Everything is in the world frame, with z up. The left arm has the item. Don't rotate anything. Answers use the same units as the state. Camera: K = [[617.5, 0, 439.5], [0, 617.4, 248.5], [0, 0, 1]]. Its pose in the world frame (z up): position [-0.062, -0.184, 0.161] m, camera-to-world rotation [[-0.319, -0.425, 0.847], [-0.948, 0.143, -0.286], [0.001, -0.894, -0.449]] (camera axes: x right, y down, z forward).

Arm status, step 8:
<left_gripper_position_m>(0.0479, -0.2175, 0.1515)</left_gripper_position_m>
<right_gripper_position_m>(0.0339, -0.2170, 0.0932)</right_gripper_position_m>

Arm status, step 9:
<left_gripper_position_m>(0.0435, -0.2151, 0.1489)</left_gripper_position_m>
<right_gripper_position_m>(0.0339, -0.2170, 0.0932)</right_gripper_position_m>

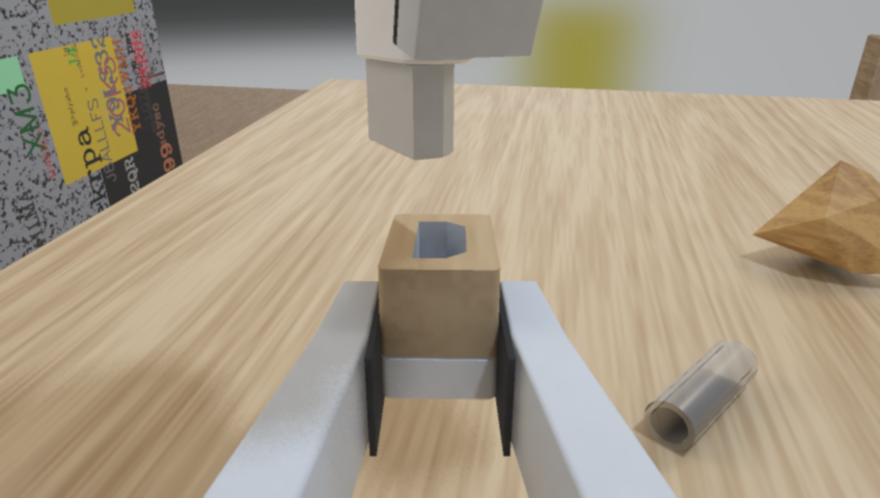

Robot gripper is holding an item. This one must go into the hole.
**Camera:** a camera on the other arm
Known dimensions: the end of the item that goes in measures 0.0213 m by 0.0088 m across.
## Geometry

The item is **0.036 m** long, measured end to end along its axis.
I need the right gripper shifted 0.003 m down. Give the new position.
(0.0339, -0.2170, 0.0902)
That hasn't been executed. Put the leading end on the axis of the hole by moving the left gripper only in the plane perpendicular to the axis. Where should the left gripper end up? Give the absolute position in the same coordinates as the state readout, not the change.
(0.0418, -0.2199, 0.1489)
